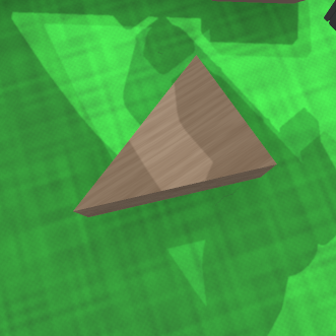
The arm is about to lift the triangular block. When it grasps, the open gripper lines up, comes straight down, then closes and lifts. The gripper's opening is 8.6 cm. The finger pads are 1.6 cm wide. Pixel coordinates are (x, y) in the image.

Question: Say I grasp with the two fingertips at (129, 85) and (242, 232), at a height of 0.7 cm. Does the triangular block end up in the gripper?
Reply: Yes.
